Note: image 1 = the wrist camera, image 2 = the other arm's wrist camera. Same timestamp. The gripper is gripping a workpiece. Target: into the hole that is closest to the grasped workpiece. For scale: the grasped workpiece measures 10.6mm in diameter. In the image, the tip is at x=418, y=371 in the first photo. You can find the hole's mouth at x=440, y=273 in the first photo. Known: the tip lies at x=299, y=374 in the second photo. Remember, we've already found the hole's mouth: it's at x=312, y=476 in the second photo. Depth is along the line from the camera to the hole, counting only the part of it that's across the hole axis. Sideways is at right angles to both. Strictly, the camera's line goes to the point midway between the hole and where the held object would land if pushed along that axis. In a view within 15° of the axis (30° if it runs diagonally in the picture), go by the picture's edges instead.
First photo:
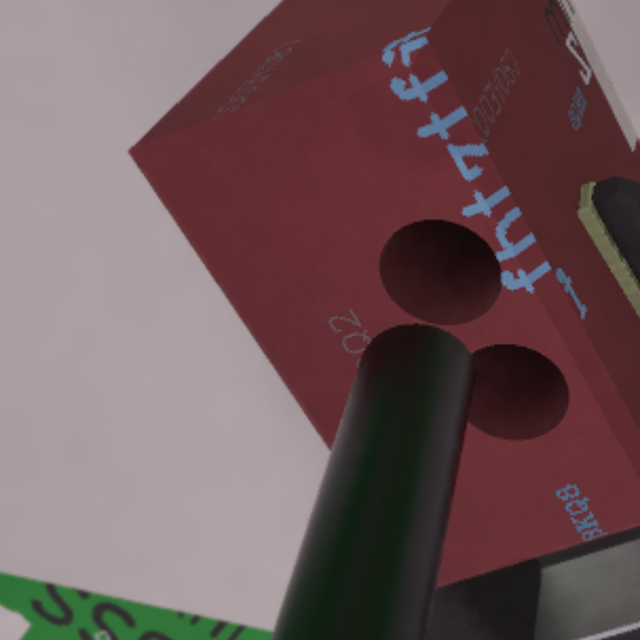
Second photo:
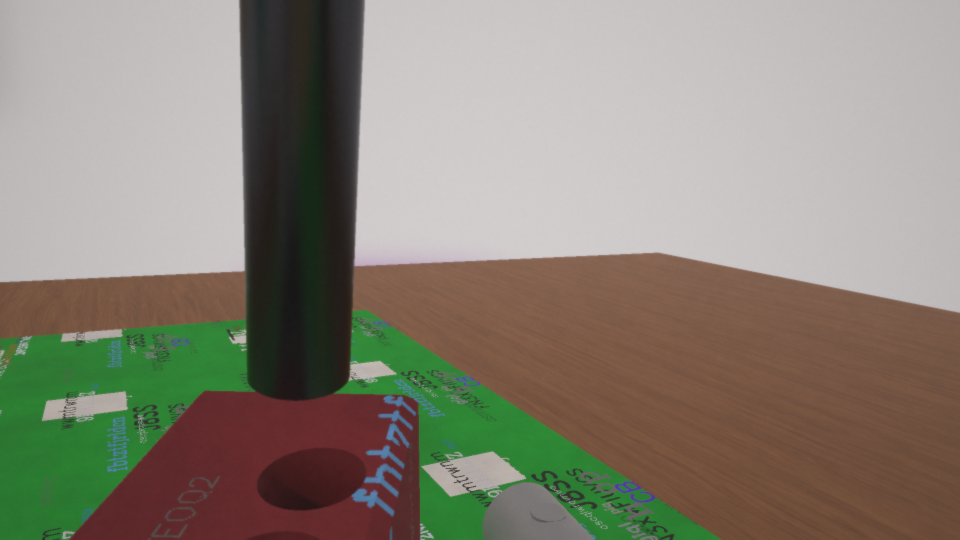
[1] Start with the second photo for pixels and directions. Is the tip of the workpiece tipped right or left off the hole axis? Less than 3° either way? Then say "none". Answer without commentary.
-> left
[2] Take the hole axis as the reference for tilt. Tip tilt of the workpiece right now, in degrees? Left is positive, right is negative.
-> +4°
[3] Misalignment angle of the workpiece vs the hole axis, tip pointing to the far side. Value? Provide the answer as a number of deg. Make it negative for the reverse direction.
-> 4
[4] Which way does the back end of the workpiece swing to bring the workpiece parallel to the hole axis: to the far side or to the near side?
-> far side
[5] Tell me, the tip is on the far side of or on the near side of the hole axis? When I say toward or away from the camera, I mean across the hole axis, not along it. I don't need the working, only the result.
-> near side
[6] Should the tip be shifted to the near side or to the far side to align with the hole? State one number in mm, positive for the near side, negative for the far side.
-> -2.4
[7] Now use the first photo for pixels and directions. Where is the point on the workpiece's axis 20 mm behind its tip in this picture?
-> x=382, y=513
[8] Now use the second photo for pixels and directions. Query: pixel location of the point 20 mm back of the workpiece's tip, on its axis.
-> x=301, y=191
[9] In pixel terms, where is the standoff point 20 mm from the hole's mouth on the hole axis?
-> x=301, y=316
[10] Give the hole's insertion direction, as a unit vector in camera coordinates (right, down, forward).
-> [-0.02, 0.95, 0.30]
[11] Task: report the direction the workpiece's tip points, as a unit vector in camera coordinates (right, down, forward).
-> [-0.10, 0.93, 0.34]
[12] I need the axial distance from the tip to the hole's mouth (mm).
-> 14.3
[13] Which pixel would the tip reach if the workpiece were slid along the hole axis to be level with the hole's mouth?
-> x=307, y=489
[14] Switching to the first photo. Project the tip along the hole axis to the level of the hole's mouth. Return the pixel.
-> x=453, y=292
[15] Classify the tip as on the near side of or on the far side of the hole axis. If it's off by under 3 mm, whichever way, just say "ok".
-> ok
